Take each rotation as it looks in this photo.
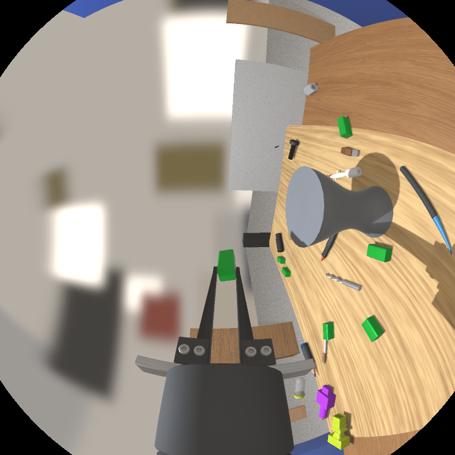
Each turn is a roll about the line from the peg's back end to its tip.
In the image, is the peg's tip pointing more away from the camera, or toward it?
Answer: away
